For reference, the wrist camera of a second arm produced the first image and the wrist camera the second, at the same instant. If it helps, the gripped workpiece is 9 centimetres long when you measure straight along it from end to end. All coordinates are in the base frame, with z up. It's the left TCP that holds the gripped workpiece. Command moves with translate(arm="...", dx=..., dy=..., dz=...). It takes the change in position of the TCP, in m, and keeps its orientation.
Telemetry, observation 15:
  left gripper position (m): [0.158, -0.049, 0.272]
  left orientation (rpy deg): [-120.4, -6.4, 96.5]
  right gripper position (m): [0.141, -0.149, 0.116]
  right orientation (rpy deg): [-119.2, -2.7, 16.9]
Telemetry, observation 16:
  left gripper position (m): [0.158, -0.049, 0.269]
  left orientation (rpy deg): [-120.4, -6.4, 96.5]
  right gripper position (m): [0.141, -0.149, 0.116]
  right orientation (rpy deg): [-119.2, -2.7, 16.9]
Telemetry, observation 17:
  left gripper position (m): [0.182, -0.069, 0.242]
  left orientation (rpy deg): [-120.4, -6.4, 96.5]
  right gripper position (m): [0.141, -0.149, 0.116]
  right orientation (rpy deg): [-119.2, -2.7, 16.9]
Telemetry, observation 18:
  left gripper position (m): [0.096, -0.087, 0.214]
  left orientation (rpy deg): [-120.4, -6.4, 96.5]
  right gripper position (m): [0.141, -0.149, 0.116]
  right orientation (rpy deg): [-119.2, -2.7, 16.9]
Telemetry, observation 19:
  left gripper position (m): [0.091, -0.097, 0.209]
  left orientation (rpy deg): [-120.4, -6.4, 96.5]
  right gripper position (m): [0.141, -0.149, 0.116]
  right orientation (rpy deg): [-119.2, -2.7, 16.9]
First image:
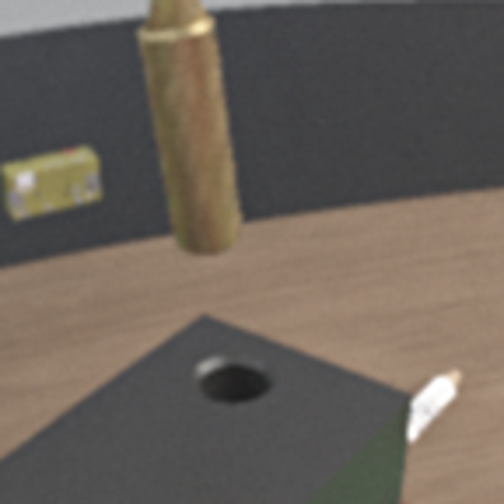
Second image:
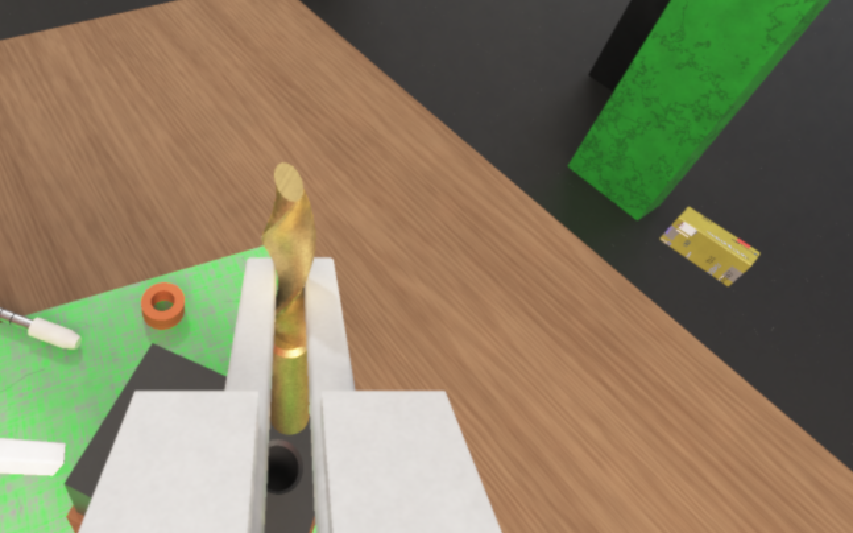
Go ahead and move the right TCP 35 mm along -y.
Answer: translate(arm="right", dx=0.000, dy=-0.035, dz=0.000)

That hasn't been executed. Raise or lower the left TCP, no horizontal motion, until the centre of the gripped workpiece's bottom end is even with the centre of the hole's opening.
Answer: translate(arm="left", dx=0.000, dy=0.000, dz=-0.028)
